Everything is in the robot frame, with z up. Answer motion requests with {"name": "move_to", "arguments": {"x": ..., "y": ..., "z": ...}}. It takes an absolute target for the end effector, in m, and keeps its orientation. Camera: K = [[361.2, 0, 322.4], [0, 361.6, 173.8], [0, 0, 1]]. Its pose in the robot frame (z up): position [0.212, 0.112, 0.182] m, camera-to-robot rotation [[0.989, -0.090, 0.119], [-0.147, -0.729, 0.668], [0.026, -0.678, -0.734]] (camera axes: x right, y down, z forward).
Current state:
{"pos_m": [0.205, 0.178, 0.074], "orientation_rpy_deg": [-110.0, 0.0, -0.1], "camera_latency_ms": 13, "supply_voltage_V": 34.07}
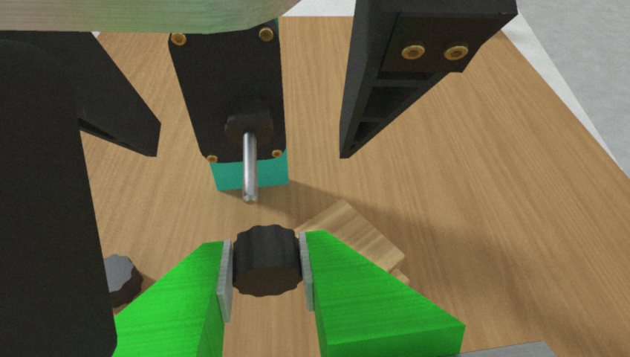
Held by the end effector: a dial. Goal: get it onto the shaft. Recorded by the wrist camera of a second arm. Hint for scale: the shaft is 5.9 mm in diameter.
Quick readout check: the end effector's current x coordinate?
0.205 m
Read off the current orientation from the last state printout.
[-110.0, 0.0, -0.1]
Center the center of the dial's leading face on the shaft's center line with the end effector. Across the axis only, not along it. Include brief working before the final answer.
Now at [0.205, 0.178, 0.074]
Move by [-0.005, 0.000, -0.003]
x: 0.205 - 0.005 = 0.200
y: 0.178 + 0.000 = 0.178
z: 0.074 - 0.003 = 0.071
=> {"name": "move_to", "arguments": {"x": 0.200, "y": 0.178, "z": 0.071}}
